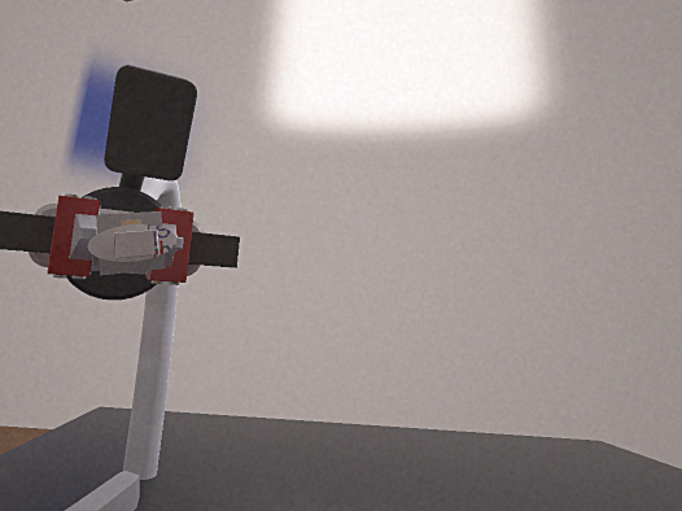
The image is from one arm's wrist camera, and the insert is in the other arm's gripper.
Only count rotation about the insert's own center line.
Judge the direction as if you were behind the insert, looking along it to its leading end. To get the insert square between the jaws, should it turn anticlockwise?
yes
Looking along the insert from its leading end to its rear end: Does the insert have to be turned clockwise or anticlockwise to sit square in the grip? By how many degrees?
11 deg clockwise
